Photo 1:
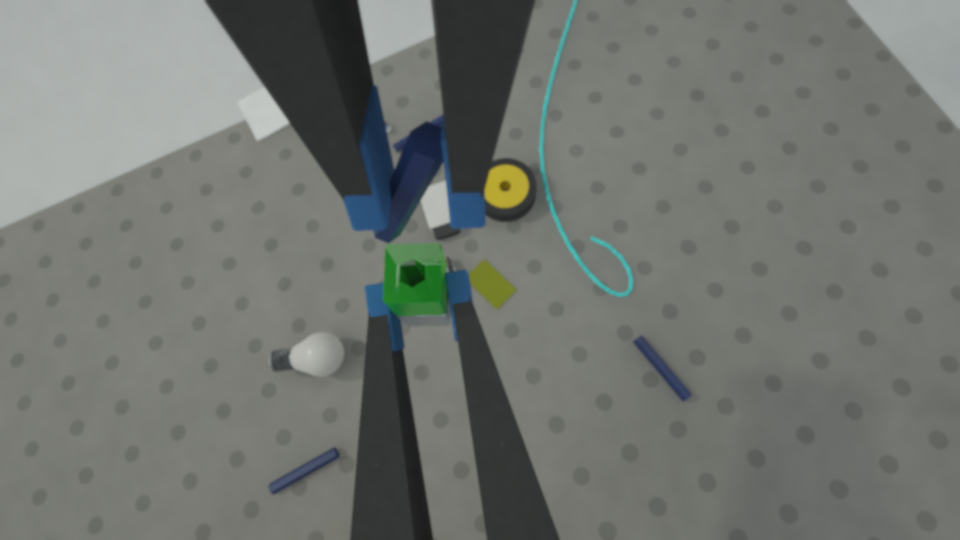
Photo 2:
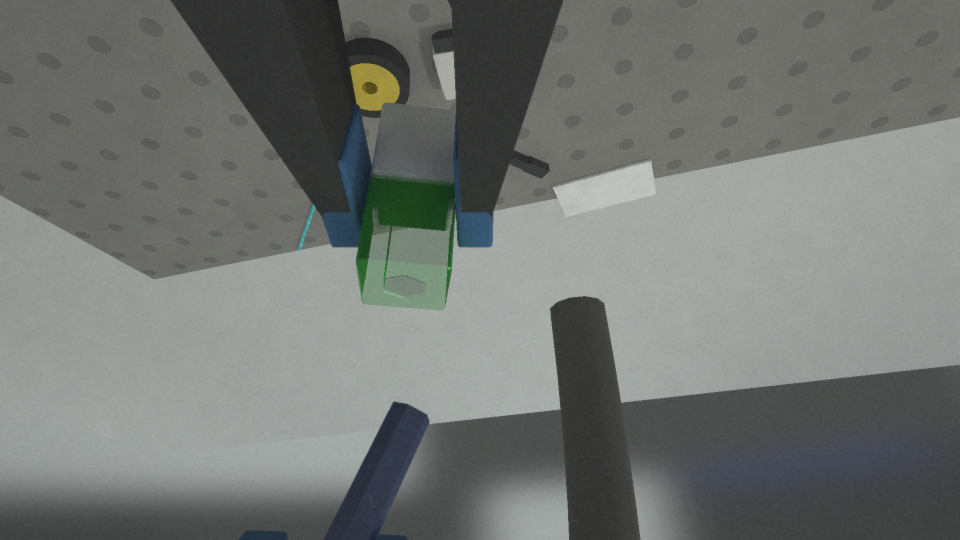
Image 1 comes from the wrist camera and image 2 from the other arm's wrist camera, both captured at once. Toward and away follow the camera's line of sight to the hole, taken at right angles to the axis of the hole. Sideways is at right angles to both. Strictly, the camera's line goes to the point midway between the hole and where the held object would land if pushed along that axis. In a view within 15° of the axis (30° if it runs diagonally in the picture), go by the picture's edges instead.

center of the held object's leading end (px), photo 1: (386, 229)
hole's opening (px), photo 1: (412, 272)
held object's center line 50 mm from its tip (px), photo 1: (426, 148)
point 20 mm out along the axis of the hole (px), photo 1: (402, 254)
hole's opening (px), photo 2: (403, 287)
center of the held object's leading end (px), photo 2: (411, 411)
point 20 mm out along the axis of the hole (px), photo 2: (393, 377)
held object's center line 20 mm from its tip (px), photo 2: (363, 511)
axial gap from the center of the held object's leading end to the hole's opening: 0.025 m
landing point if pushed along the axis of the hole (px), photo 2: (421, 301)
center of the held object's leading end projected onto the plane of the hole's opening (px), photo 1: (400, 255)
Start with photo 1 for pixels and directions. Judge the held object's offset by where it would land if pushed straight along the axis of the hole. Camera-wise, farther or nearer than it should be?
Farther
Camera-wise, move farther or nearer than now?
Nearer
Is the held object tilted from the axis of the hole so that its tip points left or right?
left
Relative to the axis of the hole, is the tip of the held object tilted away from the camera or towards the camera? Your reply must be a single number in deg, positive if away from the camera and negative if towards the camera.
11
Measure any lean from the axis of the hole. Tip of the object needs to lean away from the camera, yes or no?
No
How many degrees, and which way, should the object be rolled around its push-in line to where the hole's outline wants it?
12° clockwise.
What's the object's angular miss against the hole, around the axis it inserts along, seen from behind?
12 degrees counterclockwise
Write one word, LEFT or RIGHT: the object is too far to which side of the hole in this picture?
LEFT
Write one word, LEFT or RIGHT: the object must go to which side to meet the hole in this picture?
RIGHT
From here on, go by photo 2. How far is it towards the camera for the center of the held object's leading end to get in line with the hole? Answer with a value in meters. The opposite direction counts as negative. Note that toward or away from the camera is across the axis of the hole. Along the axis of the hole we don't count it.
0.006
